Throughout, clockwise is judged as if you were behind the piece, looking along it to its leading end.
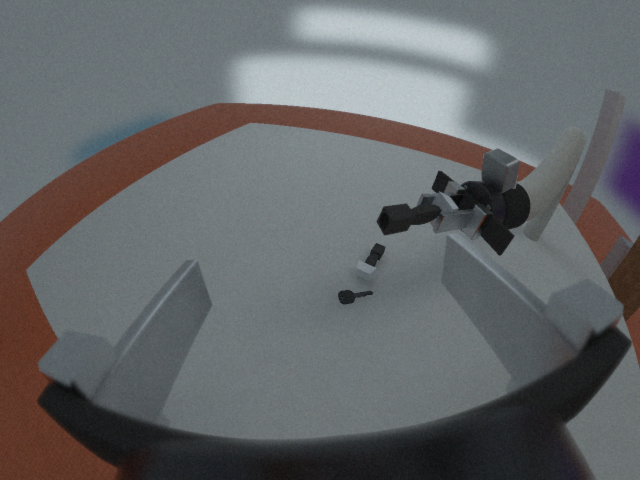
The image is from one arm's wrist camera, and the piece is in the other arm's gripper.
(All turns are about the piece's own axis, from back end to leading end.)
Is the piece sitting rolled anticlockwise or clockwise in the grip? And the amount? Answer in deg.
anticlockwise, 11 degrees
